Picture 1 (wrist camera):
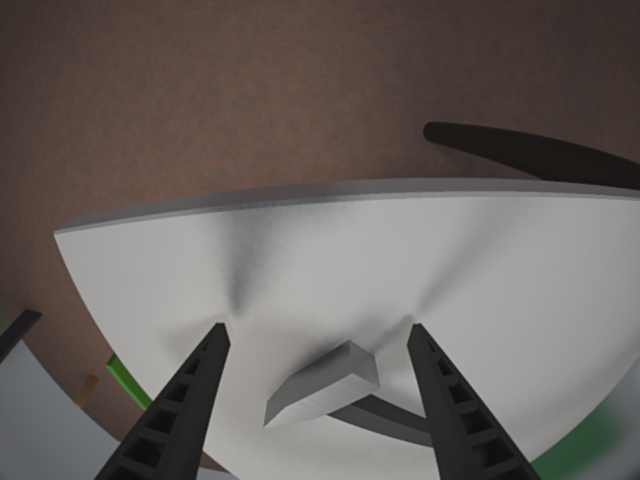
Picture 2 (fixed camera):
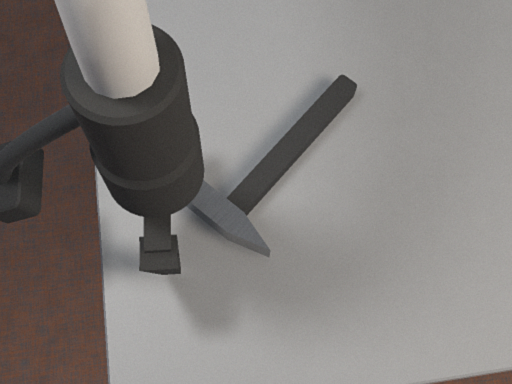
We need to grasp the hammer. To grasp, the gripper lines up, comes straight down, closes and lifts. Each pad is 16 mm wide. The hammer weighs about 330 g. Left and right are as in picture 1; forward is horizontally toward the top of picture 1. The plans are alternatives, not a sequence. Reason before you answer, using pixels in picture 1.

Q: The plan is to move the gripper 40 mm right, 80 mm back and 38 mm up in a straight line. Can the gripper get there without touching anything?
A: Path of the gripper's tip: (318, 338) to (383, 458)
Height above the table: 10 mm to 49 mm
Nothing is in the way.
Answer: Yes.

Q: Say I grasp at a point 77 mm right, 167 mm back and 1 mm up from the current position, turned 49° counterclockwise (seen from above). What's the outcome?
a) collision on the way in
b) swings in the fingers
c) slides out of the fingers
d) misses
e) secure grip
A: Open fingertips: (364, 459) and (439, 427)
Their height above the table: 12 mm
Way in: clear.
The fingers overlap it by 6 mm from their tips.
Width at the pads: 25 mm
Once gripped, the pads press on it about 15° from head-on.
Weight: about 330 g
Center of mass: (330, 395), 128 mm horizontally from the middle of where it's gripped
That's more twist than the pads can resist.
Answer: b
